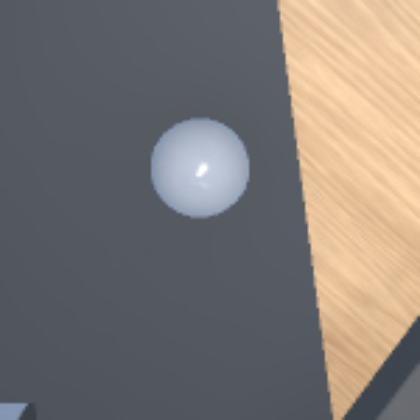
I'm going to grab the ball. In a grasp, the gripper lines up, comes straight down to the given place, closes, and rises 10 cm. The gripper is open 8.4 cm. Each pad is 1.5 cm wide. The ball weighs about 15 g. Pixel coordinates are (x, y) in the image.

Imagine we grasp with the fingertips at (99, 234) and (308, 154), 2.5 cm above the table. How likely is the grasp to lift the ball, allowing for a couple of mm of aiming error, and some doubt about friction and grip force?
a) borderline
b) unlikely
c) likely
a
